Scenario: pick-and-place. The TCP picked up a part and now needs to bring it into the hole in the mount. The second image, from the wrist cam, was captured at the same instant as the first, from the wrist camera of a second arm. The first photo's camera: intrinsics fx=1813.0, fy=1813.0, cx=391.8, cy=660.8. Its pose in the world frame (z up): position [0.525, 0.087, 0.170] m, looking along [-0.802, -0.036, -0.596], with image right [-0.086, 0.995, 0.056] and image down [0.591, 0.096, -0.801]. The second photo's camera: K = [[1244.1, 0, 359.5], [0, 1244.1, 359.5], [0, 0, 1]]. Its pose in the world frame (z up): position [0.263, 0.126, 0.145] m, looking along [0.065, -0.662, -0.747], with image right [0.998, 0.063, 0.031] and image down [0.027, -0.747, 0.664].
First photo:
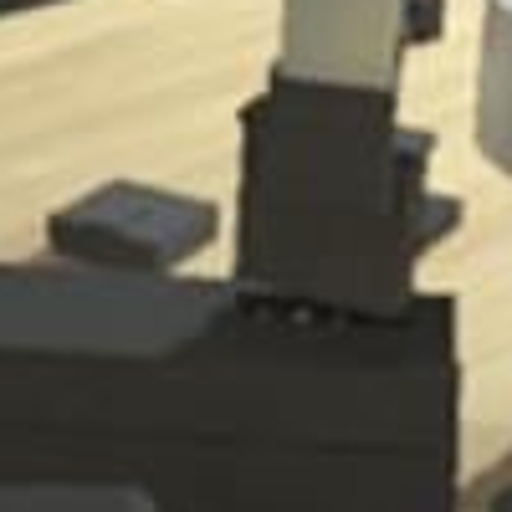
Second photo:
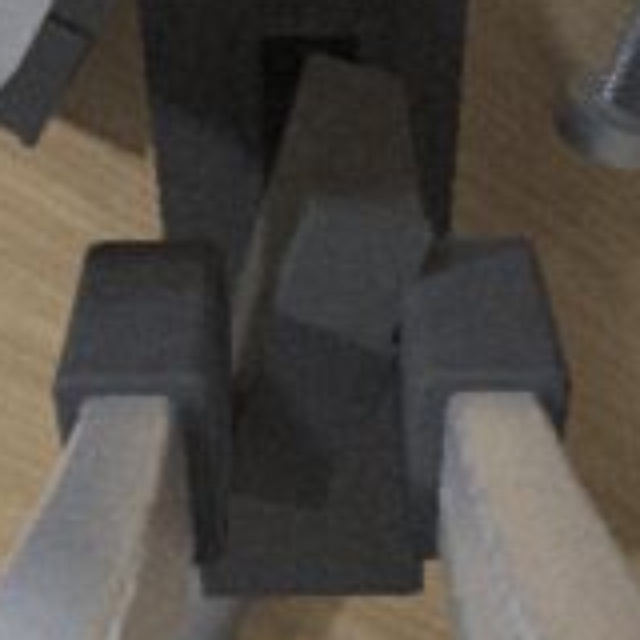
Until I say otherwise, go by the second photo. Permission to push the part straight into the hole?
Not yet. Swing the part's back end 3° away from the camera, pivoting on its leading end. Twist it 17° counterclockwise, as seen from its back end. Then push it straight in.

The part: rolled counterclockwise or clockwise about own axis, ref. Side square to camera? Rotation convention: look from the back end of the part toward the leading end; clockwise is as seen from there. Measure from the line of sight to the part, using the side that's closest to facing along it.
Clockwise

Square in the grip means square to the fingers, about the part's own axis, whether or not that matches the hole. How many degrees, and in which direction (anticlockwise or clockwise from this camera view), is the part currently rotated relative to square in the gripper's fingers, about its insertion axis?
17°, clockwise
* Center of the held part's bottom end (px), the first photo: (321, 288)
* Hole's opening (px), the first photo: (322, 308)
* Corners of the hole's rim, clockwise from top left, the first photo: (237, 290), (411, 302), (409, 328), (230, 315)
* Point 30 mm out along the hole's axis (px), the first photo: (329, 121)
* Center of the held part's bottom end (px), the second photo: (313, 192)
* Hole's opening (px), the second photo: (310, 170)
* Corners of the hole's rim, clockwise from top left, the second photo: (255, 36), (360, 36), (356, 284), (266, 284)
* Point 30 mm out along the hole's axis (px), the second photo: (310, 383)
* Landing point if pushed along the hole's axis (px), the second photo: (313, 171)
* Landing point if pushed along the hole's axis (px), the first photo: (321, 309)

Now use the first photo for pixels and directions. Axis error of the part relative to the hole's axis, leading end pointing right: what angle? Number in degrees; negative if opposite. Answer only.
-3
